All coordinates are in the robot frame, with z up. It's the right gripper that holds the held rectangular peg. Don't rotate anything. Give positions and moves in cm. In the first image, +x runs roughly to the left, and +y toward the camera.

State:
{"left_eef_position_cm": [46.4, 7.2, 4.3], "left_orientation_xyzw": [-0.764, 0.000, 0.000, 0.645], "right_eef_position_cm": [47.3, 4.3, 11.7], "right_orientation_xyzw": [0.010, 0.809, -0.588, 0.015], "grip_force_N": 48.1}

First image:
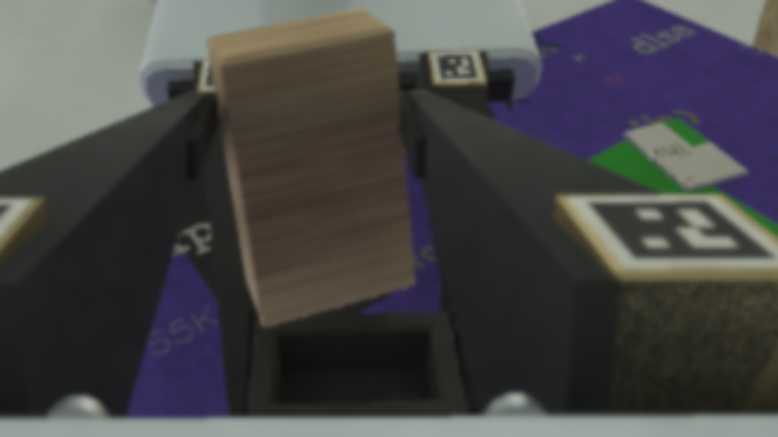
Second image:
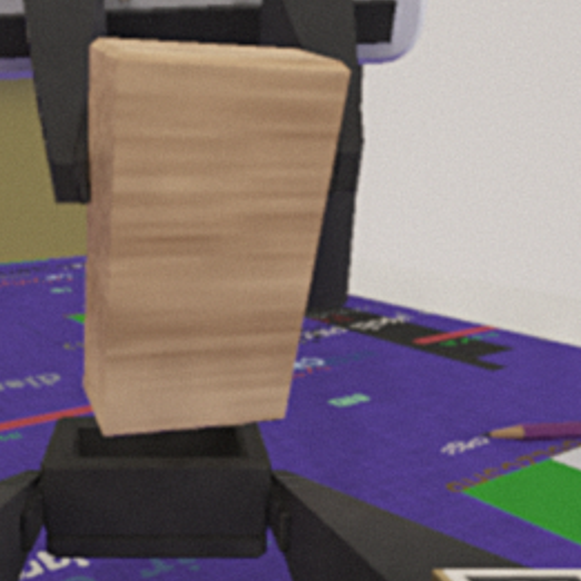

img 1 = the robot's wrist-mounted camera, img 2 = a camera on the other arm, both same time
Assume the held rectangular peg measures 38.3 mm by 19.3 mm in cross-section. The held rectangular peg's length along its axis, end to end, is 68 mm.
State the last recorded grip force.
48.1 N
